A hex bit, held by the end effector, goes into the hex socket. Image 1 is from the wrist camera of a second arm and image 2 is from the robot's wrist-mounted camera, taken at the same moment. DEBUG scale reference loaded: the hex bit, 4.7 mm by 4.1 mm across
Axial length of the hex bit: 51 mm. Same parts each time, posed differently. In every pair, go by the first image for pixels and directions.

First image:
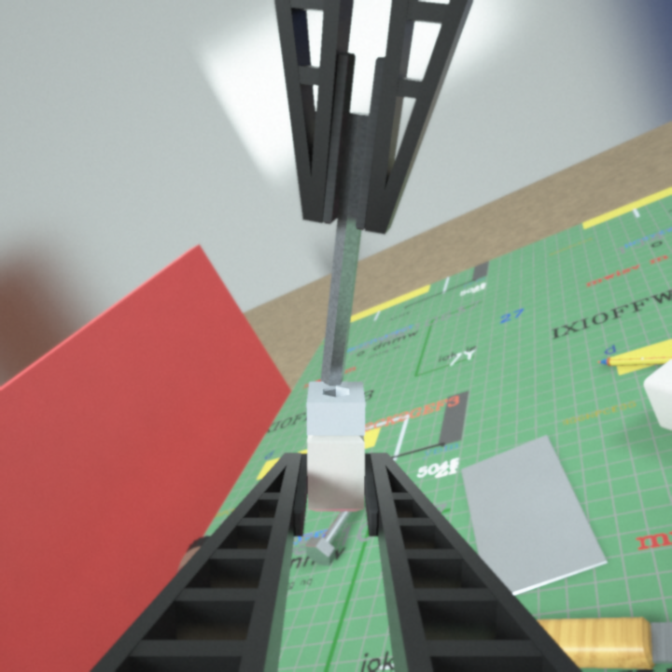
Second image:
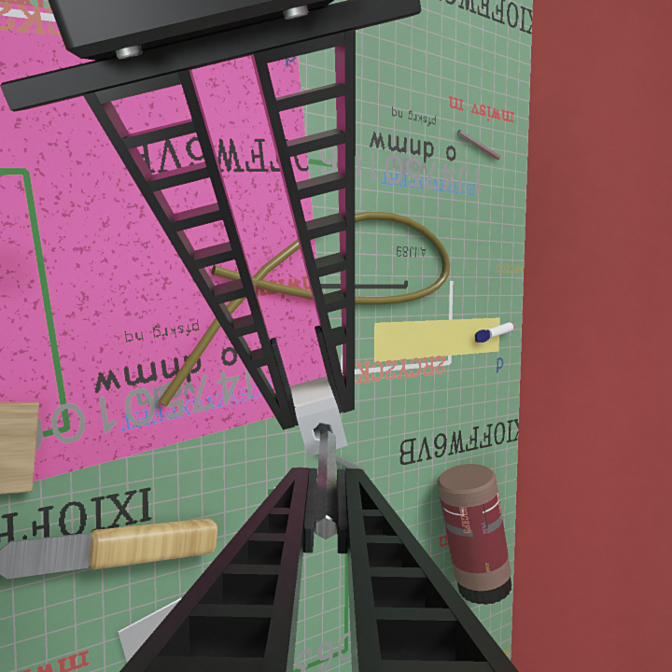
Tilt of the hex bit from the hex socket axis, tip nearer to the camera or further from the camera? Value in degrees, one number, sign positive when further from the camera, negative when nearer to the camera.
+10
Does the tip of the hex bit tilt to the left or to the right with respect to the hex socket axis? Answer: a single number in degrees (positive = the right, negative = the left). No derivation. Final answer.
-6
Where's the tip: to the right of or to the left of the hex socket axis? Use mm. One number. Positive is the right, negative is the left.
-1
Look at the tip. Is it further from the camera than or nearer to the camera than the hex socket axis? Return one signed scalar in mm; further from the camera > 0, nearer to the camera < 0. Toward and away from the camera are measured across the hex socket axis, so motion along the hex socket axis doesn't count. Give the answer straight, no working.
+1
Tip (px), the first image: (331, 381)
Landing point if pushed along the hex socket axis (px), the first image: (331, 389)

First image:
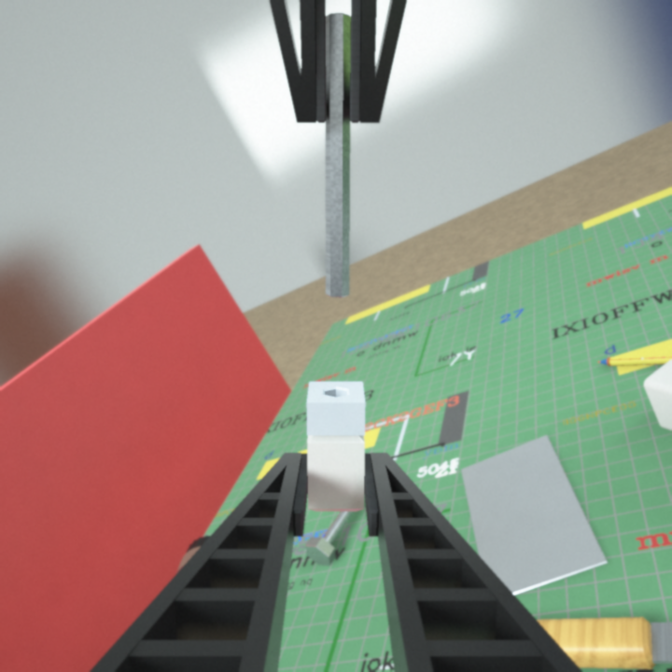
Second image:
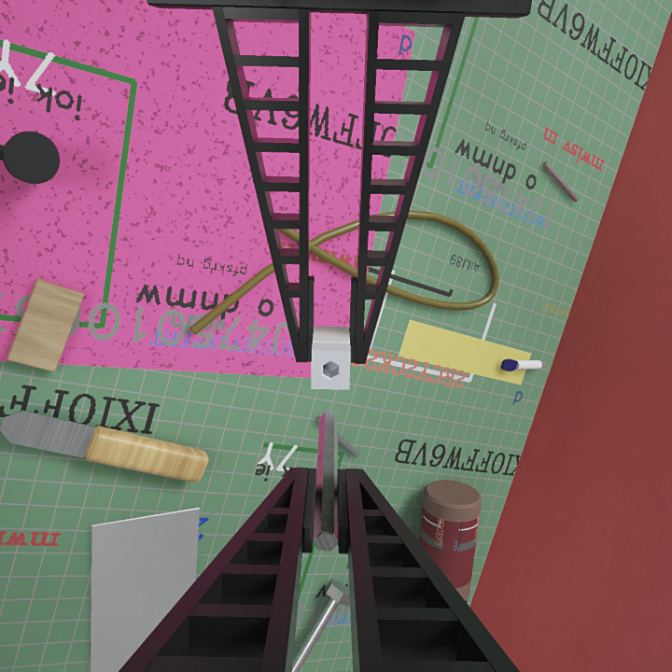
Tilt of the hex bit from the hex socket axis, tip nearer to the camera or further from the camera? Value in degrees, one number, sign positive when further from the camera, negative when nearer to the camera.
0
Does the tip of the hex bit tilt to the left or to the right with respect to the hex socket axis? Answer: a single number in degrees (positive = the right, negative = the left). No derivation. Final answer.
0
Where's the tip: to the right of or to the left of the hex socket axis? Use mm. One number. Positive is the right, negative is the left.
0
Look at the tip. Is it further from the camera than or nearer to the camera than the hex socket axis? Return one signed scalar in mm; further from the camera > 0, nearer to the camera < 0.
+6
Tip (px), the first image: (337, 295)
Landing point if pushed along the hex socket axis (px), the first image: (337, 381)

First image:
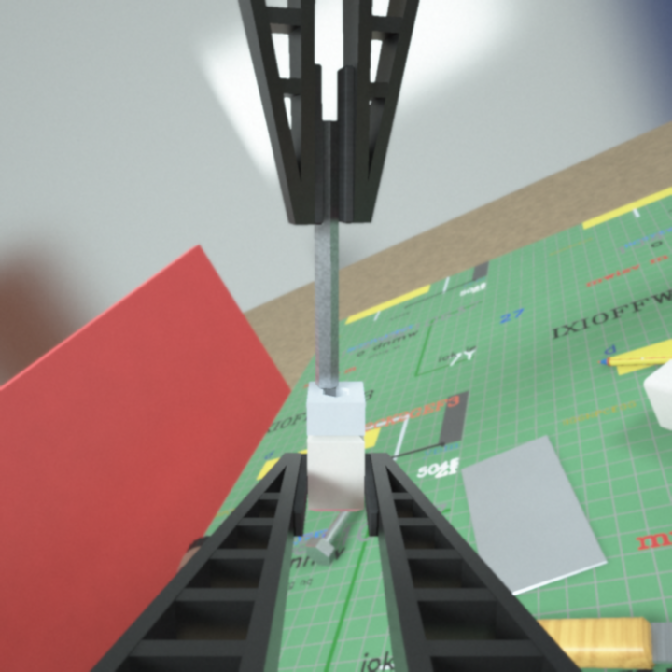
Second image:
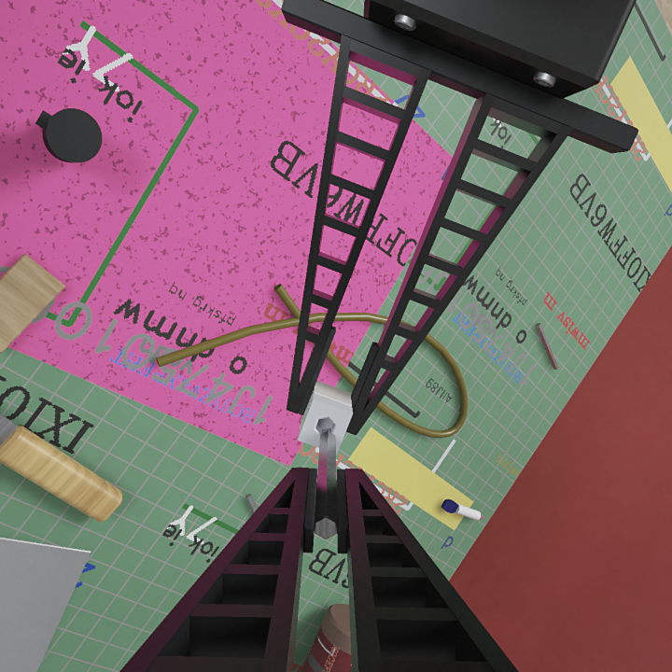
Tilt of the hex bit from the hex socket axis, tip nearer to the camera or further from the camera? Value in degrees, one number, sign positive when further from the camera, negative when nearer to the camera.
0
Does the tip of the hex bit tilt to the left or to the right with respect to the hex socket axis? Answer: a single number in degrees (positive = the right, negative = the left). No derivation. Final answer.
0
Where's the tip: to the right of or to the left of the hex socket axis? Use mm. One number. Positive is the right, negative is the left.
-2
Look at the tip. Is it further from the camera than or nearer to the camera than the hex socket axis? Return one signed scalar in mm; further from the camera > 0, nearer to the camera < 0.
+3
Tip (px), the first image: (327, 386)
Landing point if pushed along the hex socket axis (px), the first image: (327, 386)

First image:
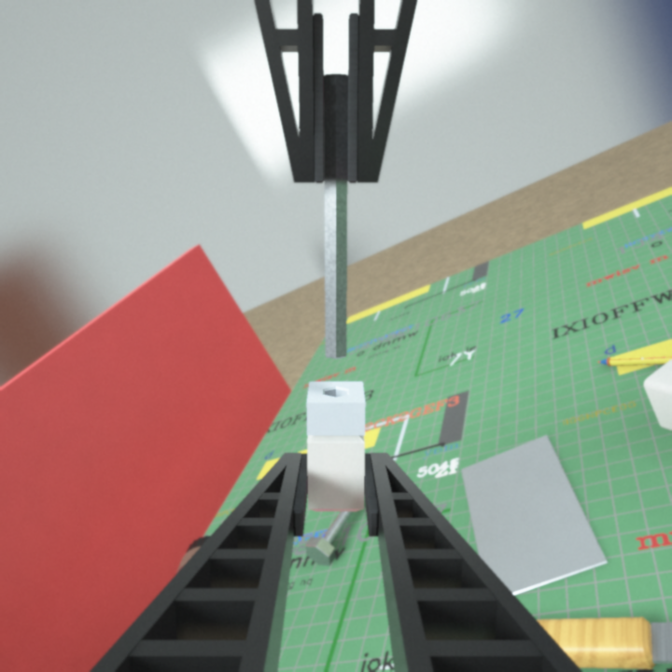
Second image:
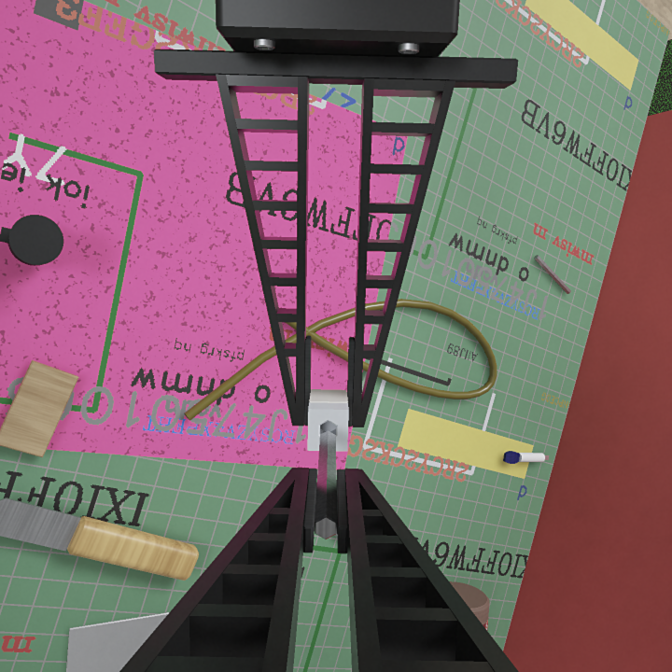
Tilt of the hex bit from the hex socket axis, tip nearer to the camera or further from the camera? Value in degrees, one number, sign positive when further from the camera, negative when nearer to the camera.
0
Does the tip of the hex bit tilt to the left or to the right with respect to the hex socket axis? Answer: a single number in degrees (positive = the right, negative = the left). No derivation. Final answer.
0
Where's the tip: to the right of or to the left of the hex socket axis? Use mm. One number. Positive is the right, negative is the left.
0
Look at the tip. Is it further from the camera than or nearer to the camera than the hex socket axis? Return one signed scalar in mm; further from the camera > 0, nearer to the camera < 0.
0
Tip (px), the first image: (336, 355)
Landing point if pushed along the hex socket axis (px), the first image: (336, 391)

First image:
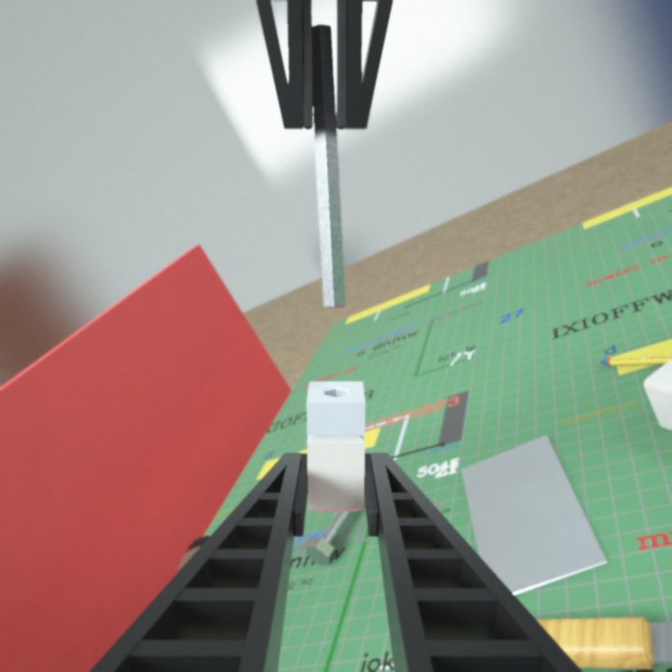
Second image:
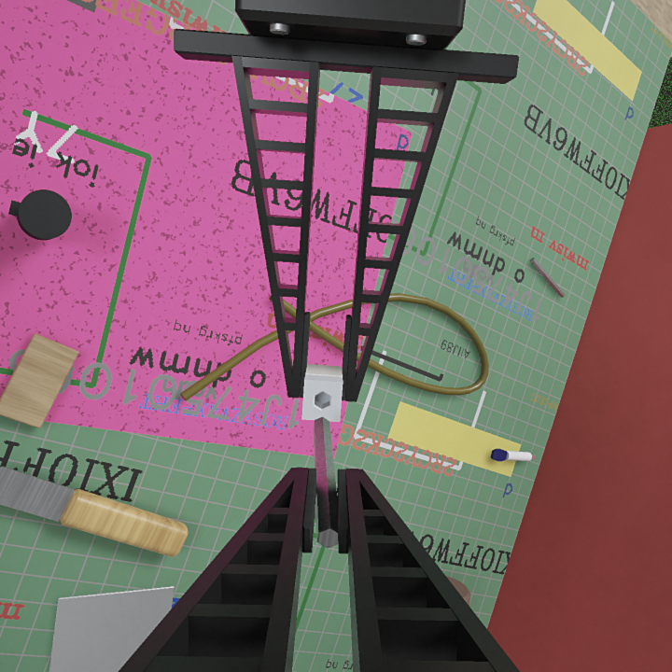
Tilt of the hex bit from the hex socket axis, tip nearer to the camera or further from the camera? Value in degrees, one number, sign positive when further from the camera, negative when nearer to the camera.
-7
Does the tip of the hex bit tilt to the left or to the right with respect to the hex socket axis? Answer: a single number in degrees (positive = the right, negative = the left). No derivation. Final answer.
+3
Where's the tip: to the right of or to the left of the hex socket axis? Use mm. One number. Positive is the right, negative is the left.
0
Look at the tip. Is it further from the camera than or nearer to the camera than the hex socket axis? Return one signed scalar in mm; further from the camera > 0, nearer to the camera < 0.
+2
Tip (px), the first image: (335, 306)
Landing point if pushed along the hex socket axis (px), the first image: (335, 388)
